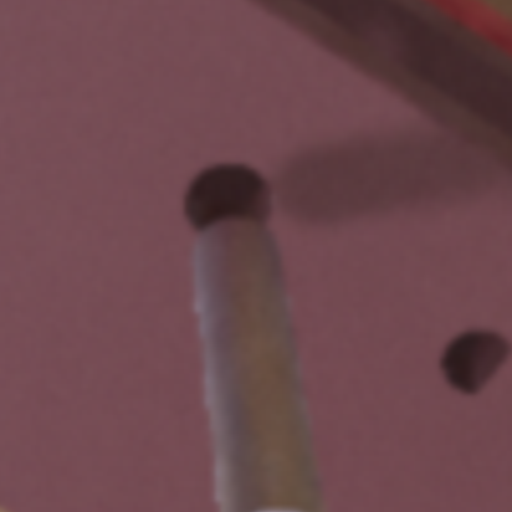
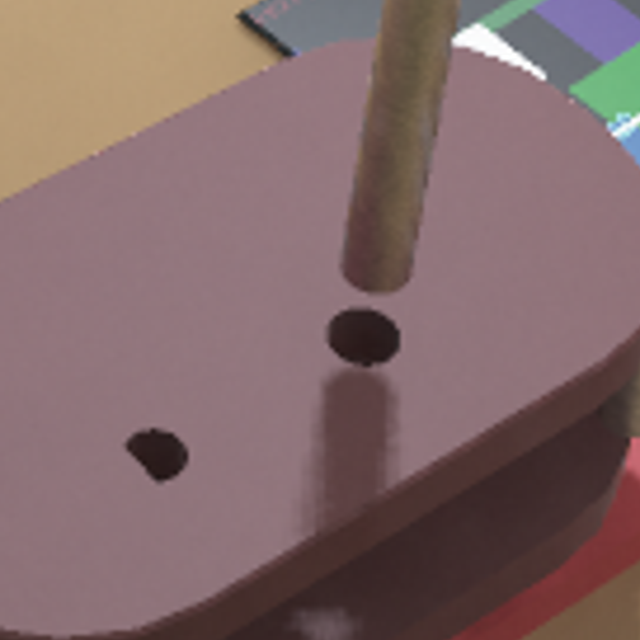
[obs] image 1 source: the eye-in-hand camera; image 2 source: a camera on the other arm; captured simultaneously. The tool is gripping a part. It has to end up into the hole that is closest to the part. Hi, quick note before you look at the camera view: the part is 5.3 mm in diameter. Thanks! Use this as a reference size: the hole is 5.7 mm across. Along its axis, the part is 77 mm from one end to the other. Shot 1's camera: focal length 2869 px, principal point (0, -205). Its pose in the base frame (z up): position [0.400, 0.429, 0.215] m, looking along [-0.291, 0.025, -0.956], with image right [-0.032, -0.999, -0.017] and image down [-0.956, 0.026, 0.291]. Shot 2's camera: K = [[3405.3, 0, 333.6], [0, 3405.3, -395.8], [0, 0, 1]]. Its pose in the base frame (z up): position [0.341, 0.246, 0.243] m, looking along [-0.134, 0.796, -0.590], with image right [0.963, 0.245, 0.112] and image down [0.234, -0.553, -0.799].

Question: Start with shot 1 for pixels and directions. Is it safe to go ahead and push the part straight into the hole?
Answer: Yes. It's lined up and straight, so slide it straight in.
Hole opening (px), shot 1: (228, 203)
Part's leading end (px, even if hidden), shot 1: (235, 253)
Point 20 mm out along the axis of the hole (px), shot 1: (249, 353)
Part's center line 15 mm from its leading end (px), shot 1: (252, 371)
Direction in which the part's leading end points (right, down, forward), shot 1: [0.02, -0.29, 0.96]
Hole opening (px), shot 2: (363, 336)
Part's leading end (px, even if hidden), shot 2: (374, 272)
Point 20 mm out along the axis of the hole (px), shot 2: (396, 148)
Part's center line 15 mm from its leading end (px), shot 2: (399, 128)
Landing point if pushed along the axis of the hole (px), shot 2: (363, 336)
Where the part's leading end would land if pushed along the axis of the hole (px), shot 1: (229, 203)
